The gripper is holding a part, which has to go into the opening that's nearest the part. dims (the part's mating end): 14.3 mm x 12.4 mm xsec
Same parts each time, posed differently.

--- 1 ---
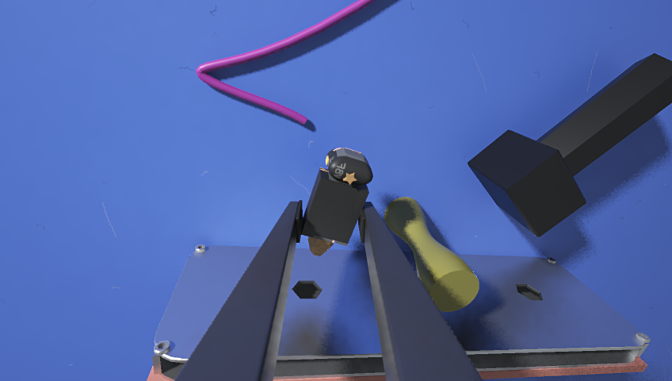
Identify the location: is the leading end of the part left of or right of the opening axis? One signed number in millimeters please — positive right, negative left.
+2

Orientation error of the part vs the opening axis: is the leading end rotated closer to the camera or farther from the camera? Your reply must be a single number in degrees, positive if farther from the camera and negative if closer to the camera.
-1
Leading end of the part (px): (316, 252)
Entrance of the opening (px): (307, 289)
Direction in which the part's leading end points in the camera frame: [-0.33, 0.87, 0.37]

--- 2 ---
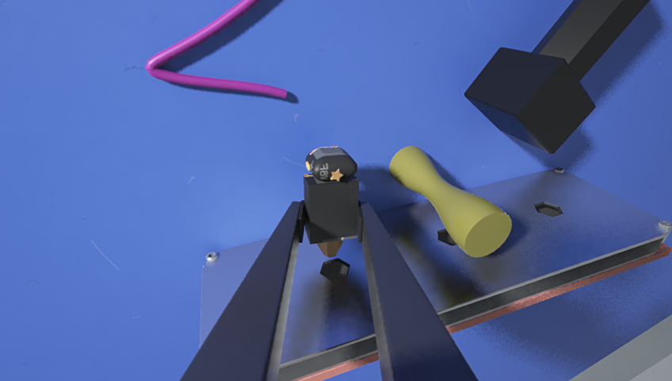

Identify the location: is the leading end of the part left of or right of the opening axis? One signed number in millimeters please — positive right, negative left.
-2

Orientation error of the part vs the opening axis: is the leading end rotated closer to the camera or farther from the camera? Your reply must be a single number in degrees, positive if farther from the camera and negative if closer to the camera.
-7
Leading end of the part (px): (330, 253)
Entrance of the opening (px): (335, 268)
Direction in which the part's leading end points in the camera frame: [-0.02, 0.91, 0.41]
